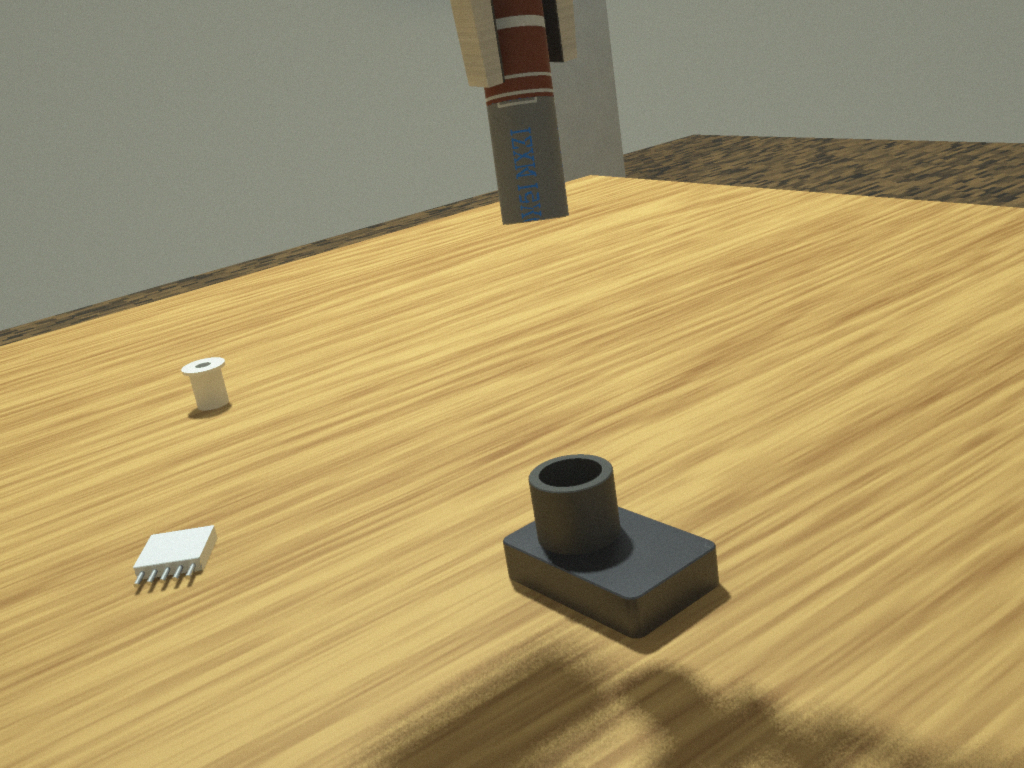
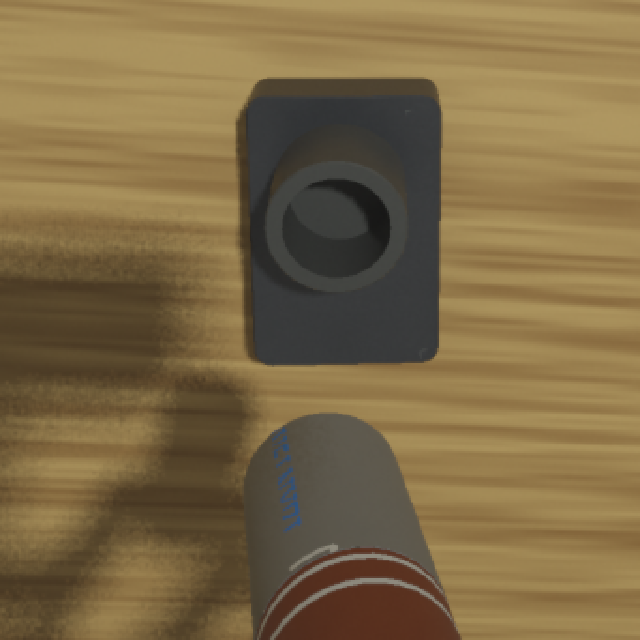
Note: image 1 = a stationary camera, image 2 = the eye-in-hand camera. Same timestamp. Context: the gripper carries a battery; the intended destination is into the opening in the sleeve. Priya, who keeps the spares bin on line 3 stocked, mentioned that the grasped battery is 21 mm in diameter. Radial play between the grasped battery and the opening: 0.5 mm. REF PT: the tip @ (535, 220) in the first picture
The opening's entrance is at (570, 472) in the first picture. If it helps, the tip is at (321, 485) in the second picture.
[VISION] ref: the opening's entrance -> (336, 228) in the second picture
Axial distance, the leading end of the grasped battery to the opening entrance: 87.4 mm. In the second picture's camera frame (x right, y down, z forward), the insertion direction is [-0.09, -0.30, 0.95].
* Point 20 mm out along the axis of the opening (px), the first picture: (562, 418)
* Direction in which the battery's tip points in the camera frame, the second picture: [-0.23, -0.15, 0.96]
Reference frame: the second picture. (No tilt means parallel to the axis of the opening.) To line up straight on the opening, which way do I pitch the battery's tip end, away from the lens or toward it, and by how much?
Toward the lens, 9°
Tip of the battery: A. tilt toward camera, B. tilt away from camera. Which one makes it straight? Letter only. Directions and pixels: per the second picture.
A
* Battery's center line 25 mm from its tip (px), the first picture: (525, 140)
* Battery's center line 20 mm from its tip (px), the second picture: (338, 560)
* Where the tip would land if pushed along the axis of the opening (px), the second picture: (340, 228)
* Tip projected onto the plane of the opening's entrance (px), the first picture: (571, 471)
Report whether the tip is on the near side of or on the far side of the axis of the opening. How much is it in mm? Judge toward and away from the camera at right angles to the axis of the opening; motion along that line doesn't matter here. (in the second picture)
0 mm
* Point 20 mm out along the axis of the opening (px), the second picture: (333, 271)
